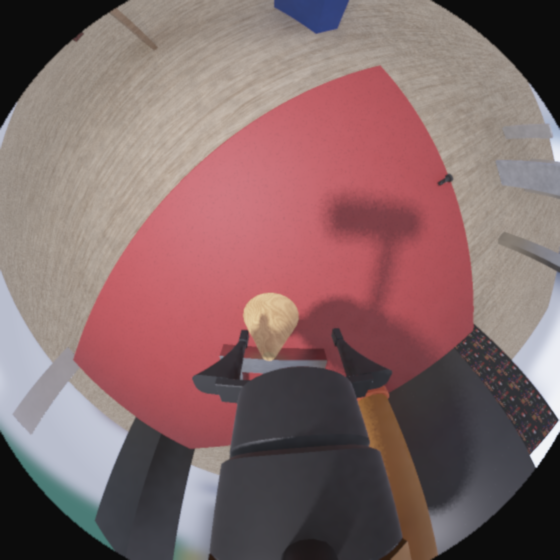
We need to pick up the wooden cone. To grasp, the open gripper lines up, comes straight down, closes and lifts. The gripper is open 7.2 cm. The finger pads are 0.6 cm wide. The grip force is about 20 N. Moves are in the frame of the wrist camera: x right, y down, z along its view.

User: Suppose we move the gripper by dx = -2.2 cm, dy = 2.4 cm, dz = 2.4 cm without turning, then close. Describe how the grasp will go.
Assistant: It's held firmly, and lifts cleanly.

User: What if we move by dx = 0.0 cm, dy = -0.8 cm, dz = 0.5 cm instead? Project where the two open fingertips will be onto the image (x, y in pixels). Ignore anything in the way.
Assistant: [249, 323] and [330, 322]

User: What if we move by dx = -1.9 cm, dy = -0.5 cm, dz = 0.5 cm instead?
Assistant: [228, 325] and [309, 326]

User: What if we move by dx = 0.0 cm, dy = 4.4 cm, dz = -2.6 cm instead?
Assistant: [246, 393] and [335, 390]

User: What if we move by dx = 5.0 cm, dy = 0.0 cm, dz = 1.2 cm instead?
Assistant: [305, 330] and [375, 326]

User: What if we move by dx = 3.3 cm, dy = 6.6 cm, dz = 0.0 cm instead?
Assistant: [286, 398] and [358, 391]

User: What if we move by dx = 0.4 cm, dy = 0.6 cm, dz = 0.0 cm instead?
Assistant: [253, 340] and [335, 338]

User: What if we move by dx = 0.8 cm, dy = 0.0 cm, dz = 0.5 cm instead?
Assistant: [258, 332] and [338, 330]

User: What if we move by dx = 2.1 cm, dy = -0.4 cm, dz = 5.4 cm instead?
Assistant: [275, 317] and [337, 316]
